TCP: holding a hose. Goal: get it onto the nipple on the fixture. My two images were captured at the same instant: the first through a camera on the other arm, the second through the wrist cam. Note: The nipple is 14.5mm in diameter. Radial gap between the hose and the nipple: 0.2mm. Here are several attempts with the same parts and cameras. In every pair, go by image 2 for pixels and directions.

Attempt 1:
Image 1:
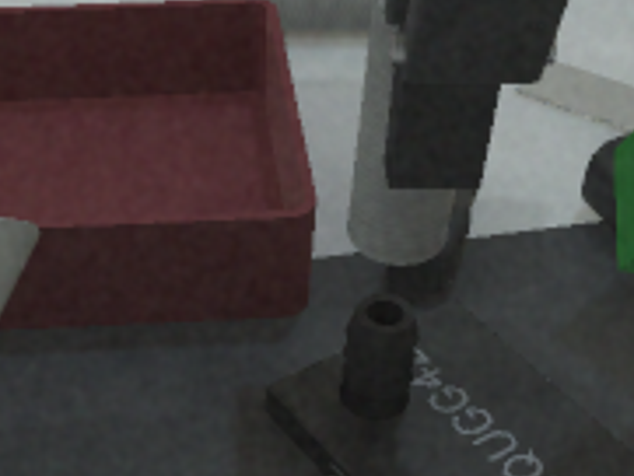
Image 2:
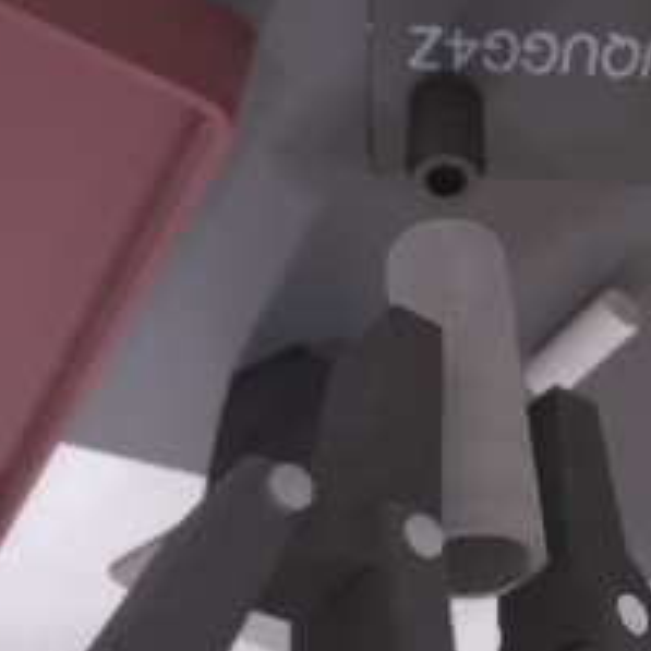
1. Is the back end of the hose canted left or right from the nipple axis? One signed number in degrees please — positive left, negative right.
-3
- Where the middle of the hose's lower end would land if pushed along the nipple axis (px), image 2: [445, 180]

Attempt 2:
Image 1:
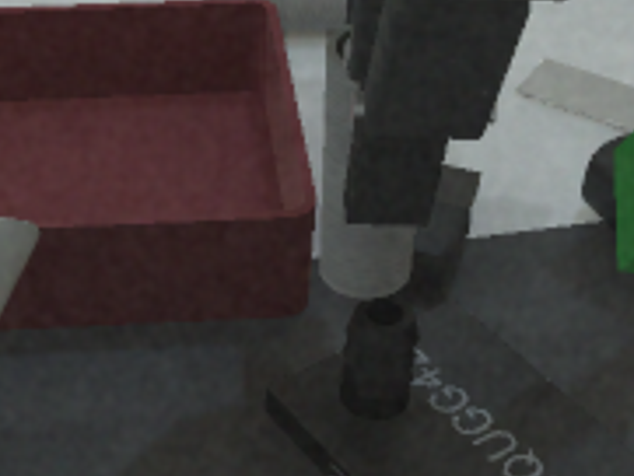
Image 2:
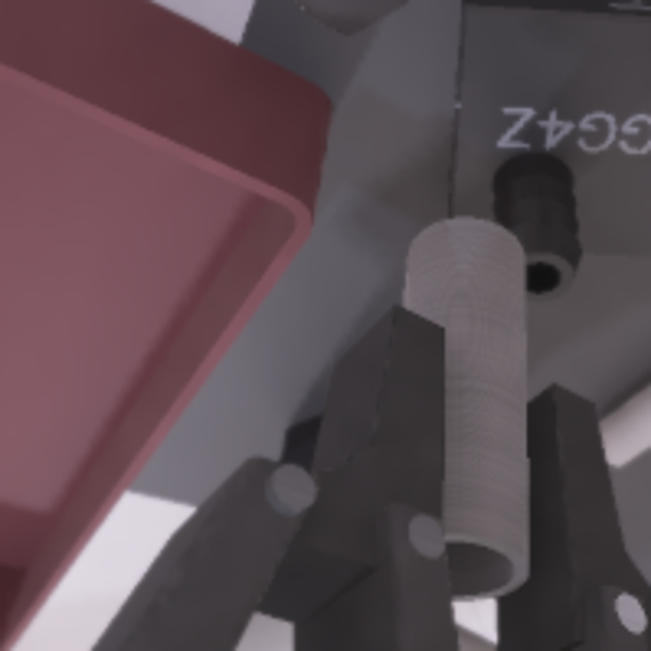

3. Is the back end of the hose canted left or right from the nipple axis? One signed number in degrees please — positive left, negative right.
+1
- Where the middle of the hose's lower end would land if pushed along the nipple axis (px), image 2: [466, 255]

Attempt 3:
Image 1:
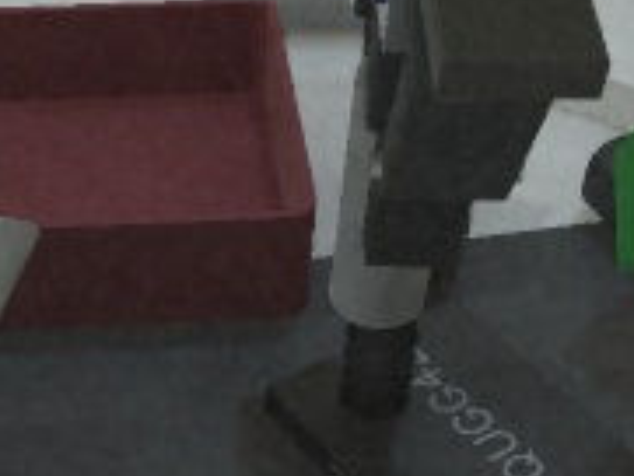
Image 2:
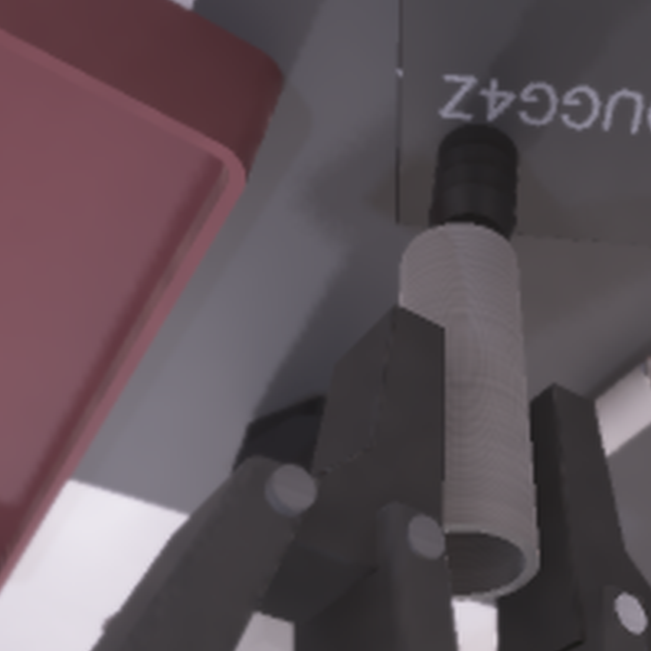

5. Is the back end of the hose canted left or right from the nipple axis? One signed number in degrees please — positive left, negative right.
-4
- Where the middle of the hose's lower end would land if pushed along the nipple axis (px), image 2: [461, 247]

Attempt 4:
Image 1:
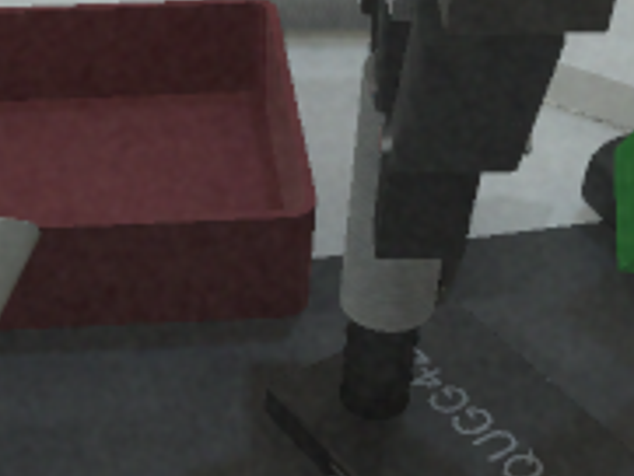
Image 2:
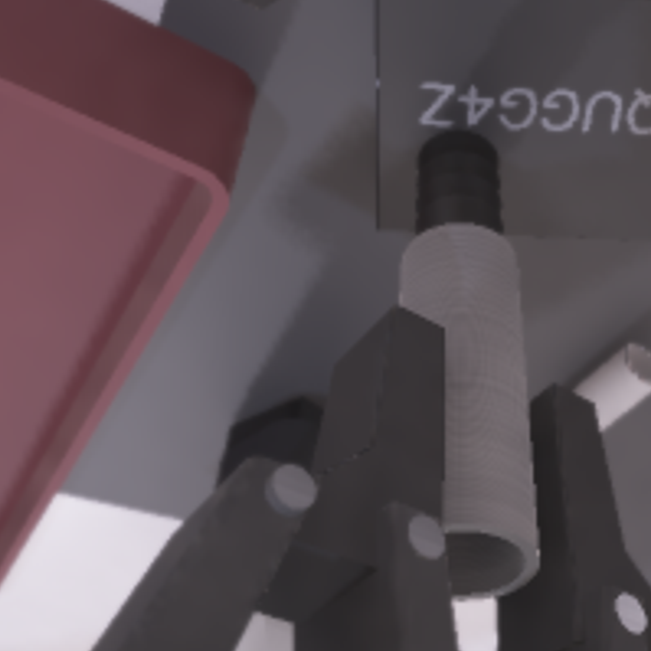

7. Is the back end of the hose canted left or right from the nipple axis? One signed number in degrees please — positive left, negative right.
0
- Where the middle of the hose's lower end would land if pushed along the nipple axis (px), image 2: [459, 252]

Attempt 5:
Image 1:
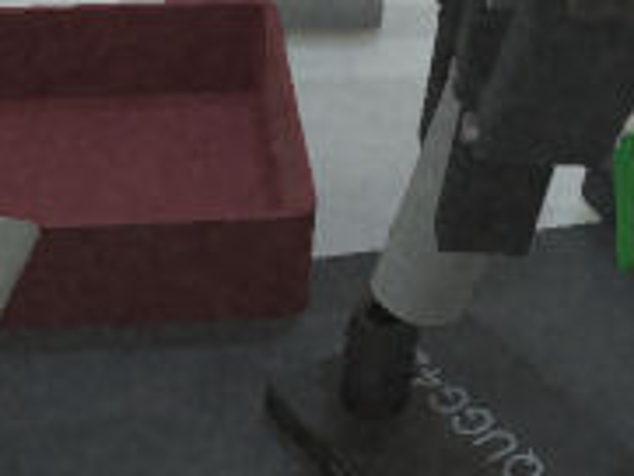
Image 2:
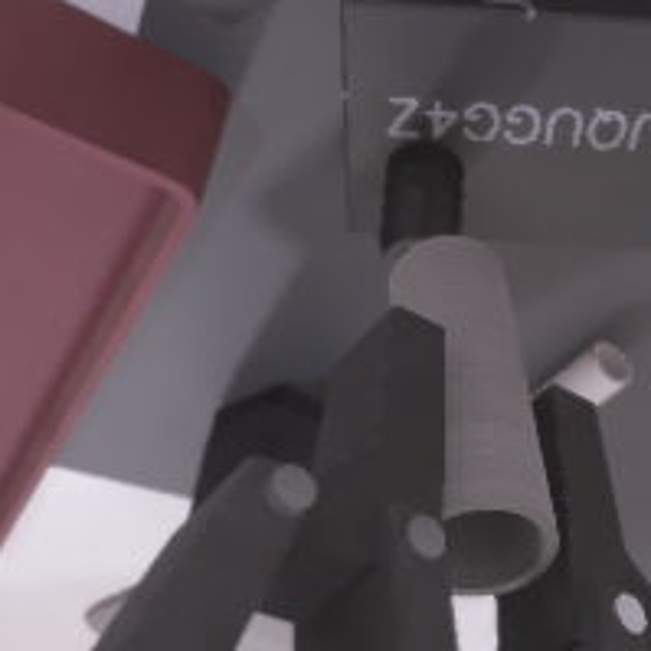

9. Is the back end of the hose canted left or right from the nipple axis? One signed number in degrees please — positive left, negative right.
-6
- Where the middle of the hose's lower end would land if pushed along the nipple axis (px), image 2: [448, 250]

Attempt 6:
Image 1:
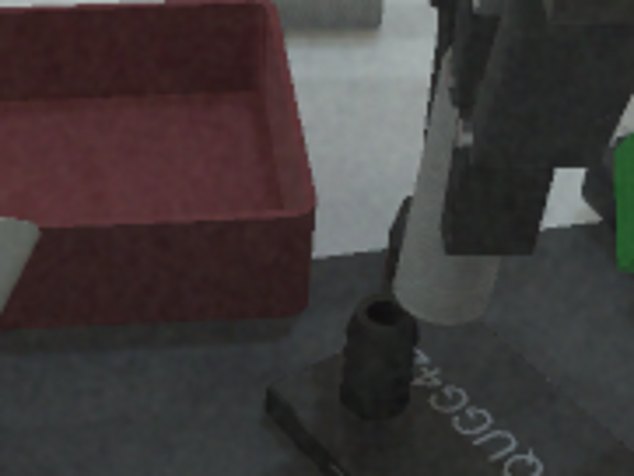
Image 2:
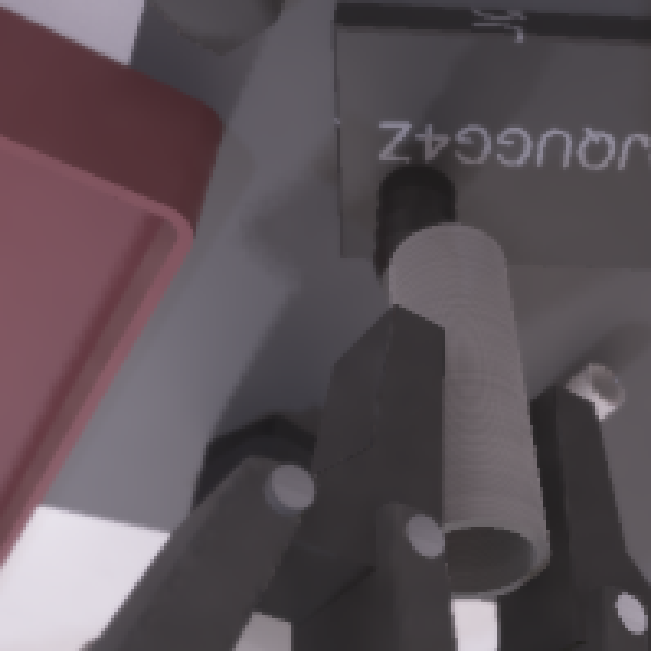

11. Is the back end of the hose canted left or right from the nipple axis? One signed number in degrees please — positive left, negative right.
-3
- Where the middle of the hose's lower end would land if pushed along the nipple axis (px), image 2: [447, 246]
